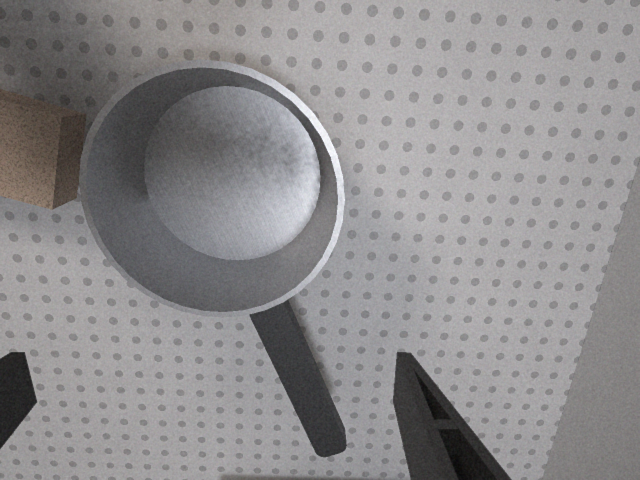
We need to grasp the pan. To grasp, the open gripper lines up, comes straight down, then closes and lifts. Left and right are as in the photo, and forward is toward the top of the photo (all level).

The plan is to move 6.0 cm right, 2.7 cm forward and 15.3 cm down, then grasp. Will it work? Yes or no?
Yes

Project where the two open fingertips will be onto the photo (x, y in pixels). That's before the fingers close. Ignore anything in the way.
[282, 174] and [452, 175]

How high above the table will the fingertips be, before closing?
3.2 cm
